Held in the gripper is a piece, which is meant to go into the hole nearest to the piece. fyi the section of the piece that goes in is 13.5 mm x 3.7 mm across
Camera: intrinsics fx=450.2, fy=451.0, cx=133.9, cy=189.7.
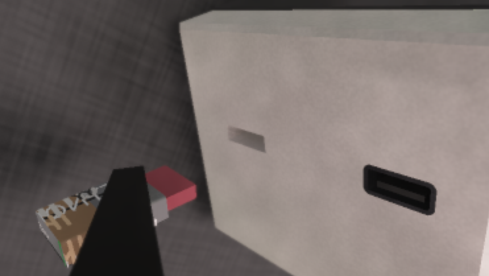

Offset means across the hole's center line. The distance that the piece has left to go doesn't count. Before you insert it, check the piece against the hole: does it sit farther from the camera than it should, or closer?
Farther
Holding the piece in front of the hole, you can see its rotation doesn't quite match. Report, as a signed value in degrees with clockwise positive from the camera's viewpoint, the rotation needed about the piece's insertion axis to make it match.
-5.0 degrees
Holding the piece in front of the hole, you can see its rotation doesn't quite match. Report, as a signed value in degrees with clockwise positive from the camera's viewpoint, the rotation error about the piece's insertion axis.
+5.0 degrees
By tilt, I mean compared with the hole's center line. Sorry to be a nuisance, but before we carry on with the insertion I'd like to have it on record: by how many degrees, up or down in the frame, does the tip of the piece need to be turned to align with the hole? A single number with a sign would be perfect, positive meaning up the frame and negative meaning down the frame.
+2.9°
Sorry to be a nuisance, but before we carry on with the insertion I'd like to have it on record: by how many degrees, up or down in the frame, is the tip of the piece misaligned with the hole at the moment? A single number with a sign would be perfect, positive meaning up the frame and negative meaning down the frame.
-2.9°
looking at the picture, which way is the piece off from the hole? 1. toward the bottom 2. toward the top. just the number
1
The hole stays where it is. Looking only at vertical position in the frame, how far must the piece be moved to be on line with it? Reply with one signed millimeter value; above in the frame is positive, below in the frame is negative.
+2 mm
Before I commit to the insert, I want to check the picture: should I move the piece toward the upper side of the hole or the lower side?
Move it toward the upper side in the picture.
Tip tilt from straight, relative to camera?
1.6° away from the camera.
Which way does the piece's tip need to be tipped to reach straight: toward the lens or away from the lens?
Toward the lens, by 1.6°.
